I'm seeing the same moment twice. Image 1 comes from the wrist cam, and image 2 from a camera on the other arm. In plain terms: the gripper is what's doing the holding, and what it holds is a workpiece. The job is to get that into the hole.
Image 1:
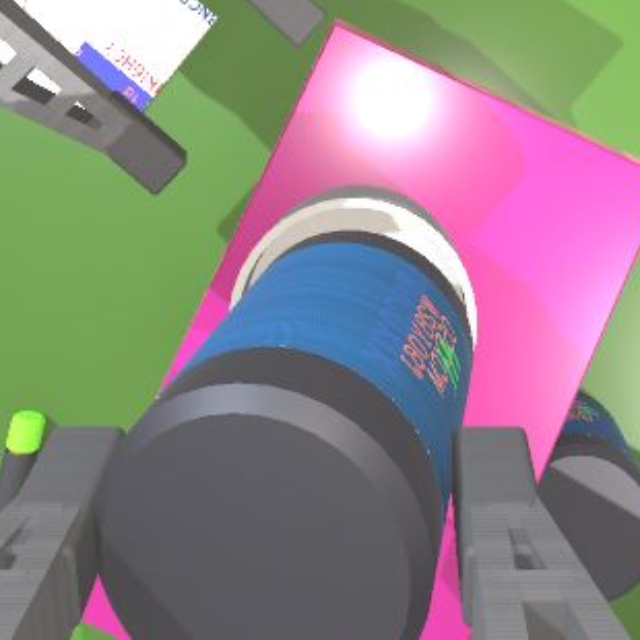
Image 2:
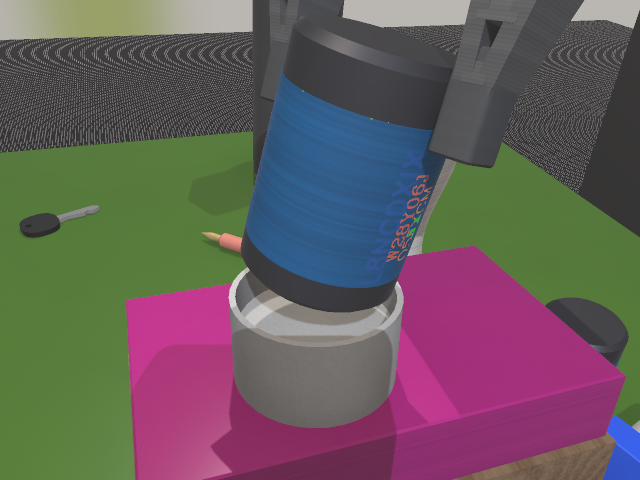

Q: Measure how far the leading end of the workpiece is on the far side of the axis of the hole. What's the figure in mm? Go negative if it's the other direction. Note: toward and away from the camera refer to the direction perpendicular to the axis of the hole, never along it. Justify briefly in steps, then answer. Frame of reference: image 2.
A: Image 2: leading end at x=316, y=268, hole at x=316, y=291
Image 1: leading end at x=358, y=339, hole at x=352, y=323
Let g be the gap along the axis, d the offset away from image 2's camera, and s the offset to the right in image 2
s ≈ -0.1 mm
In image 2 it looks 5.1 mm out along the axis: 0.83 g + 0.55 d = 5.1
In image 1 it looks 1.3 mm across the axis (right is positive): 0.83 d - 0.55 s = 1.3
Solving: g = 5.2 mm, d = 1.5 mm
So: +1.5
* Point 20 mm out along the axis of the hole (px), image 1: x=346, y=359
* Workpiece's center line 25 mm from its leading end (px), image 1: x=318, y=424
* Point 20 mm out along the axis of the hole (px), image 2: x=317, y=213
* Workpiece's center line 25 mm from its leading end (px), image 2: x=347, y=169
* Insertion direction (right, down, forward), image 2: [-0.02, 0.88, 0.48]
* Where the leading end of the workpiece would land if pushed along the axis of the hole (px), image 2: x=316, y=287
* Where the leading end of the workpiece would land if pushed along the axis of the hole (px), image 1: x=359, y=330
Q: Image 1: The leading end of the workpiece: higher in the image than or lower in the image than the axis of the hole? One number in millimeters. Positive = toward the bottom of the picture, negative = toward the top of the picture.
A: +1.0
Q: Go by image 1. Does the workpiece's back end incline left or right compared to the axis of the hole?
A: Left
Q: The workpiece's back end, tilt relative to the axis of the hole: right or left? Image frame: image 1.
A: Left
